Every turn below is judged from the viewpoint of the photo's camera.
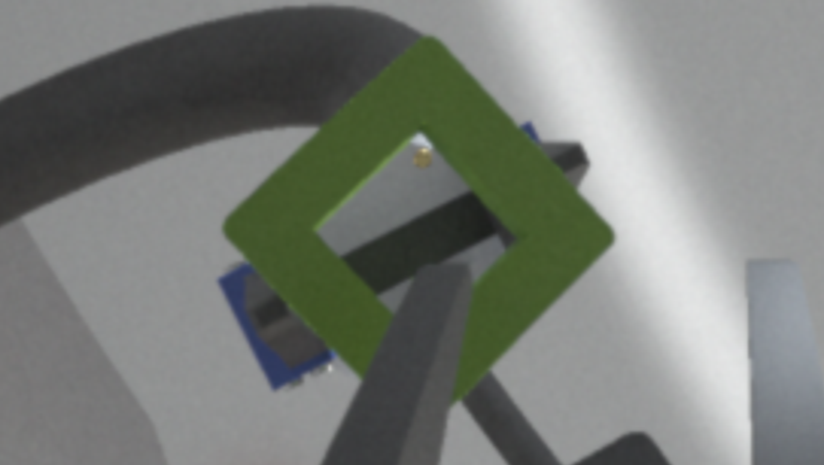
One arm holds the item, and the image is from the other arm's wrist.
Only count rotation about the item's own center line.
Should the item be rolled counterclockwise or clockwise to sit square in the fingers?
clockwise
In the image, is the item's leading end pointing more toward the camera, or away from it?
toward
